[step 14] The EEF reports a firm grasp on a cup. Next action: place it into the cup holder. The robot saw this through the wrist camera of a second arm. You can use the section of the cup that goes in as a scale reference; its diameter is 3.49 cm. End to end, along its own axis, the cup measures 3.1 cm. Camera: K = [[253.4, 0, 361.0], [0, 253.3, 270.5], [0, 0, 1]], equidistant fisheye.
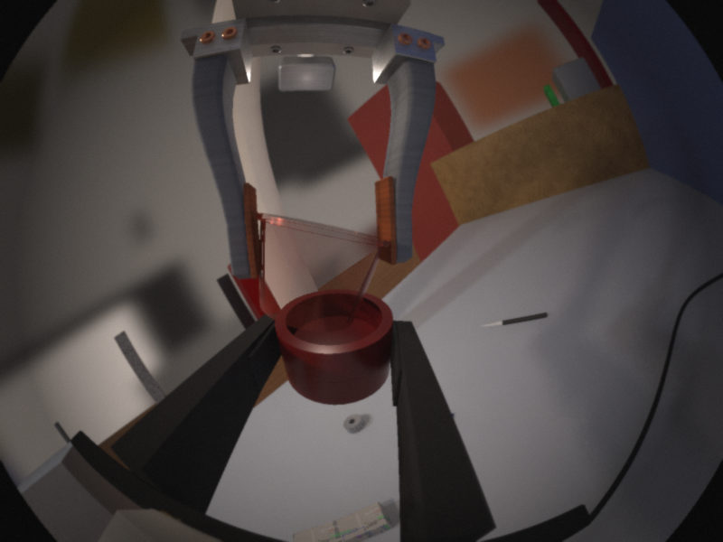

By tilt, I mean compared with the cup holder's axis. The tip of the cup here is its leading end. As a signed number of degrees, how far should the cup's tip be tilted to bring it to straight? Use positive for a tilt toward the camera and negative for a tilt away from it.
-9°
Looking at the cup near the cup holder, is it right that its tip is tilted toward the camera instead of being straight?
Yes
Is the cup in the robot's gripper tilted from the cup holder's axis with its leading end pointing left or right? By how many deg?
left, 16 deg
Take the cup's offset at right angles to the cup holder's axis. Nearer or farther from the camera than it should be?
nearer
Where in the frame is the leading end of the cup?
(307, 310)
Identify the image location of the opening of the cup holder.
(333, 315)
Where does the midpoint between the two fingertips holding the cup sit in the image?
(323, 267)
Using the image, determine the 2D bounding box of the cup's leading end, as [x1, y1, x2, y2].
[260, 293, 352, 331]
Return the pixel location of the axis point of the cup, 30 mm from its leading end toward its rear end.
(323, 229)
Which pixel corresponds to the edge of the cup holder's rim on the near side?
(339, 344)
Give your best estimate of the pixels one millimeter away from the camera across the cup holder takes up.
1.3
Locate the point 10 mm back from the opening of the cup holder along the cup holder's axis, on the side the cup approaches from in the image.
(331, 292)
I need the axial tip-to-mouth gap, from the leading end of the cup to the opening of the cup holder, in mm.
6 mm
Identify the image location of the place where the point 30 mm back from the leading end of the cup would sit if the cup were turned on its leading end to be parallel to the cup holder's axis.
(298, 229)
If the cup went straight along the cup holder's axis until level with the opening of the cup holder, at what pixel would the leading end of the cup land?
(308, 323)
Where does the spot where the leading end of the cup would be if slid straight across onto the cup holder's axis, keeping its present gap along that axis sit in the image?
(332, 302)
